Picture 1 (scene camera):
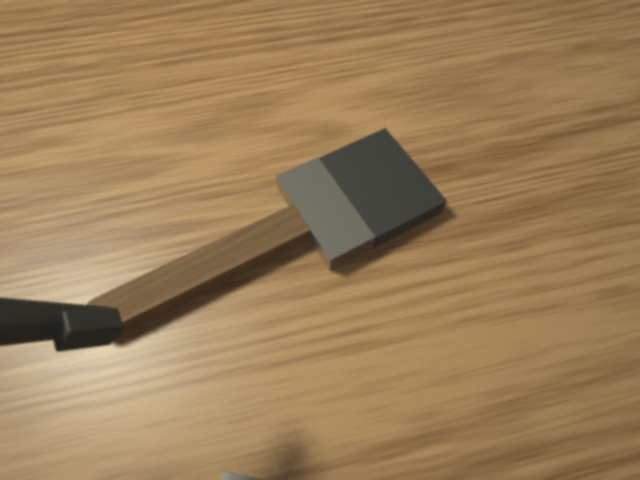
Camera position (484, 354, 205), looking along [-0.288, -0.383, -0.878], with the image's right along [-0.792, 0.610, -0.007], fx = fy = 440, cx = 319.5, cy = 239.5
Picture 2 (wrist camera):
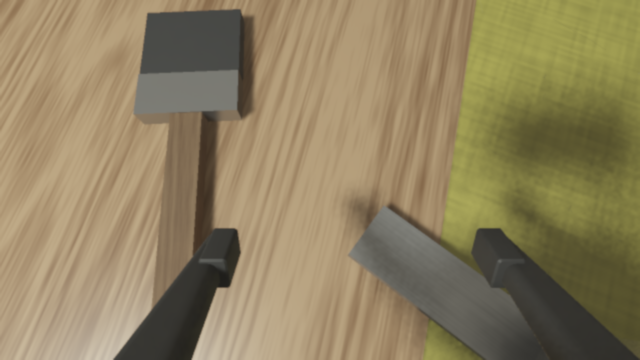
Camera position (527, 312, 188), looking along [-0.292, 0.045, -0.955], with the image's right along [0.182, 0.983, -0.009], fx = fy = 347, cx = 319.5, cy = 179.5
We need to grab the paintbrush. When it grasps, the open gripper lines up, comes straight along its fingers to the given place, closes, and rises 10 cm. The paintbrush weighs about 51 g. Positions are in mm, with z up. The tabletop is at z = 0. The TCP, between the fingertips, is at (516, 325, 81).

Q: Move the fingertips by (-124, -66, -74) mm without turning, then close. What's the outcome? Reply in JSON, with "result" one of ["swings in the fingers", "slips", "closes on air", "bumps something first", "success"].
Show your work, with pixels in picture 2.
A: Open fingertips: (135, 74) and (252, 73)
Their height above the table: 7 mm
Way in: clear.
The fingers overlap it by 13 mm from their tips.
Width at the pads: 58 mm
Once gripped, the pads press on it head-on.
Weight: about 51 g
Center of mass: (189, 113)
The pads can hold that.
Answer: {"result": "success"}
